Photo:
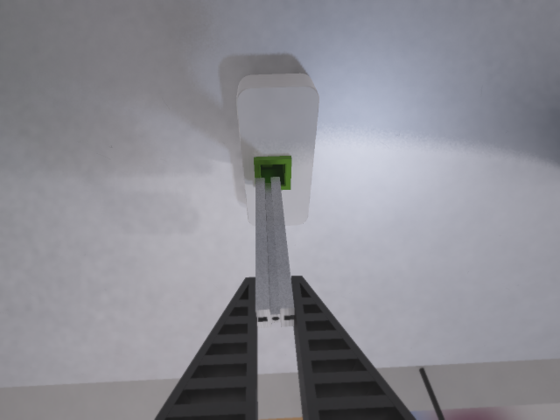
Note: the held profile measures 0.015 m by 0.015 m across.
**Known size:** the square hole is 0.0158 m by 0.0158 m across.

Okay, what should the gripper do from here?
Twist the held profile 2.0 deg clockwise, as seen from its back end. Shift the held profile 3.6 mm right and 2.9 mm to the near side. Then guide it straight in.
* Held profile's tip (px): (268, 187)
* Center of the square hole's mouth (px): (273, 175)
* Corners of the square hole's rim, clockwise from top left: (260, 165), (285, 164), (284, 185), (261, 186)
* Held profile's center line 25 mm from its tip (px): (269, 213)
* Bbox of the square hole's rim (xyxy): [260, 164, 285, 186]
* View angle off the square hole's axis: 34.2 deg
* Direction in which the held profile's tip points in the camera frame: [-0.04, -0.67, 0.74]
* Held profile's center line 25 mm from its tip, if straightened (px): (269, 213)
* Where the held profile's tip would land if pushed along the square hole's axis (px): (267, 179)
